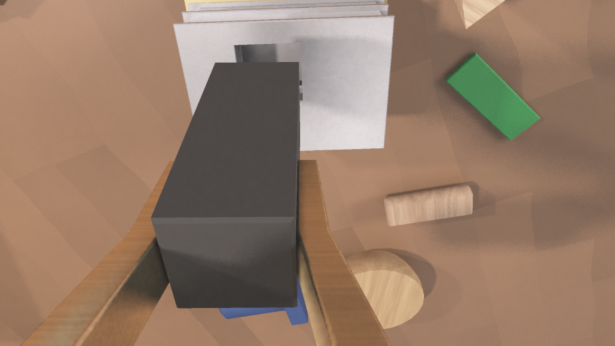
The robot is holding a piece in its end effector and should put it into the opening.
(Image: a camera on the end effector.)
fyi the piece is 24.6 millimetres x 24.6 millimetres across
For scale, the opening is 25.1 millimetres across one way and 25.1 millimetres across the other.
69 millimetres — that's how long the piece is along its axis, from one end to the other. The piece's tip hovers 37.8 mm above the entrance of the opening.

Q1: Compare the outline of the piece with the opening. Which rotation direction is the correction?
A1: Counterclockwise

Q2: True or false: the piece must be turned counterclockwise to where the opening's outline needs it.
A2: True

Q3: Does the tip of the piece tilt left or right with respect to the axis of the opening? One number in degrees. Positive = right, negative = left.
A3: 0

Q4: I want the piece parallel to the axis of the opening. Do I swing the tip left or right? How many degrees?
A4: 0°

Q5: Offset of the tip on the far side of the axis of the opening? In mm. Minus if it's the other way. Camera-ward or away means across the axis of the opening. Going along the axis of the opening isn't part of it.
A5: -8.7

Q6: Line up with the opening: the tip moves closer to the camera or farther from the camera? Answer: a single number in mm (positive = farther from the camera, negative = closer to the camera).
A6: +8.7

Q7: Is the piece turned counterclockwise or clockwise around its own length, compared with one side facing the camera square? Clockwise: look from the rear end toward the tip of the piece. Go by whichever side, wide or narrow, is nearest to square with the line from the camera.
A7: Counterclockwise

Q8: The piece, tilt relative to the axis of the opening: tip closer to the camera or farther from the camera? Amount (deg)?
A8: 0°
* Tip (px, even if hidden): (260, 98)
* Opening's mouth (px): (269, 75)
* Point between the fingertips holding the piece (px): (245, 182)
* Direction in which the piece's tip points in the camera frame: [0.00, -0.59, 0.80]
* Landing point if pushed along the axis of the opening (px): (268, 53)
